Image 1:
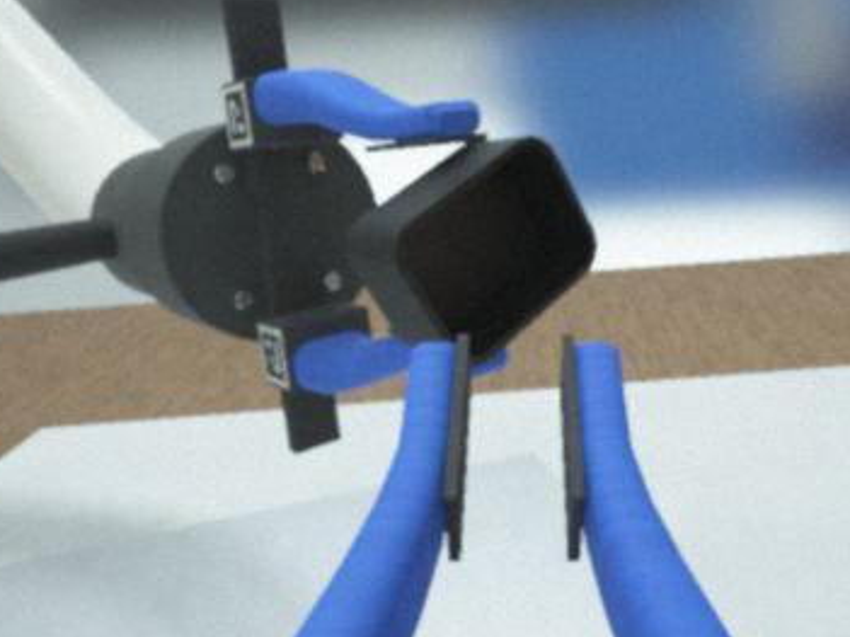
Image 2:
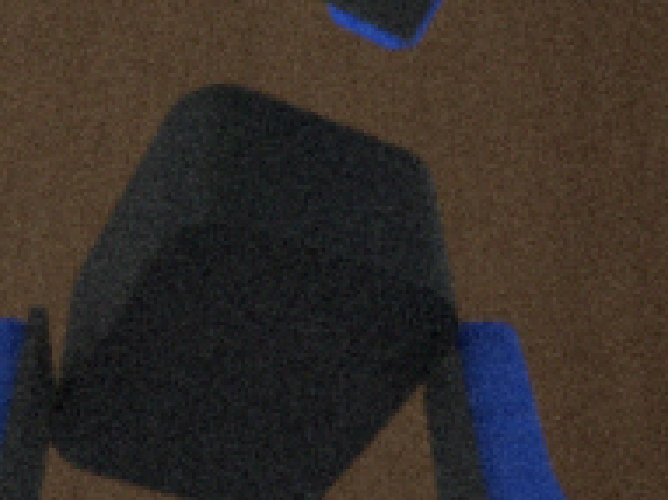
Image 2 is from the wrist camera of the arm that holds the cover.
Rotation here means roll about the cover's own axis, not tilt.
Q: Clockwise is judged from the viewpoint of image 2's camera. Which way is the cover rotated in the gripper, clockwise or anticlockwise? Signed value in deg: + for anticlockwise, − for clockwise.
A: -25

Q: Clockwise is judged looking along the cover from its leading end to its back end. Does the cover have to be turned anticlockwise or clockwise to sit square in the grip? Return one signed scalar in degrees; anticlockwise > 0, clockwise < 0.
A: -25

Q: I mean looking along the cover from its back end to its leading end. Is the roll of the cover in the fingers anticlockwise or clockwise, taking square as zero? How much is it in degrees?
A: 25 deg clockwise

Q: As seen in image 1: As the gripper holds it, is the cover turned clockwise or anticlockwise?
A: anticlockwise
